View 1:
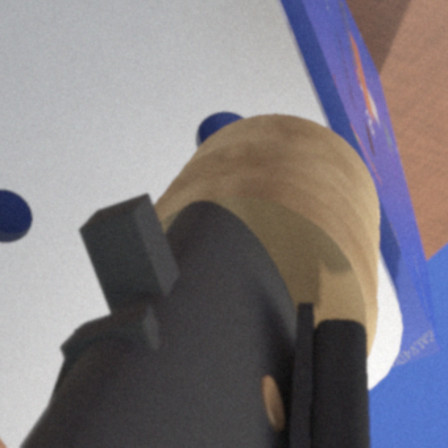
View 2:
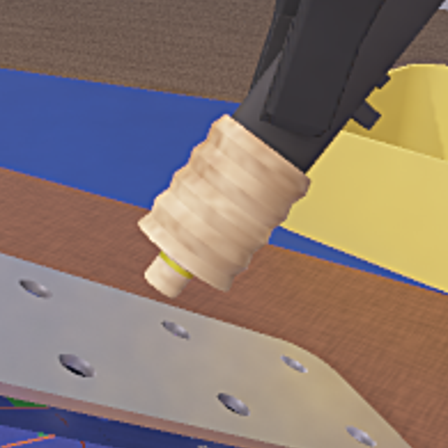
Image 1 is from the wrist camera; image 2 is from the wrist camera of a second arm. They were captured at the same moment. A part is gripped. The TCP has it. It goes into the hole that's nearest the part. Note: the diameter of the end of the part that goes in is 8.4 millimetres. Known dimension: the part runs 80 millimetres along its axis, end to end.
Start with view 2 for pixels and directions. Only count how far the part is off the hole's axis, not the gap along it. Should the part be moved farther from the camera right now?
Yes
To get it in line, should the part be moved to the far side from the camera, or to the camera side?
To the far side from the camera, 10 mm.
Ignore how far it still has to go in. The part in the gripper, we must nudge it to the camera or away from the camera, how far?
Away from the camera, 10 mm.
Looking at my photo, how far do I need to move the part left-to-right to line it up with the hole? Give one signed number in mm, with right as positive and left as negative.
-8 mm
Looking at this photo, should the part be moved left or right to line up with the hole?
It should be moved left.
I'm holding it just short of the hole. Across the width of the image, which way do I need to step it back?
To the left.
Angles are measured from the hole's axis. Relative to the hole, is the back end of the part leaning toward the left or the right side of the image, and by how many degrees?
Toward the right side, 10 degrees
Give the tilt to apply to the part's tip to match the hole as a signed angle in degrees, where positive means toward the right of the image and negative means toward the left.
+10°
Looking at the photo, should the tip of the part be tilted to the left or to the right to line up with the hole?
To the right.
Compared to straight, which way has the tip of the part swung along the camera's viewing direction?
Toward the camera
